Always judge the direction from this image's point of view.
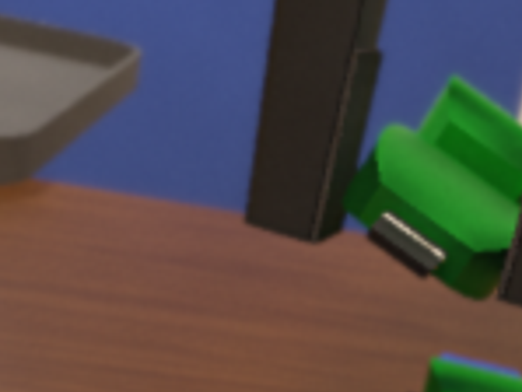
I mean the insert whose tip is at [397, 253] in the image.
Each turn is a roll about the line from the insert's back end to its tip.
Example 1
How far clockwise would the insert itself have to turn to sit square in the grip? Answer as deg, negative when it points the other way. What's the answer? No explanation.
-20
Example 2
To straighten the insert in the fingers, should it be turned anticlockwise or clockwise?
anticlockwise
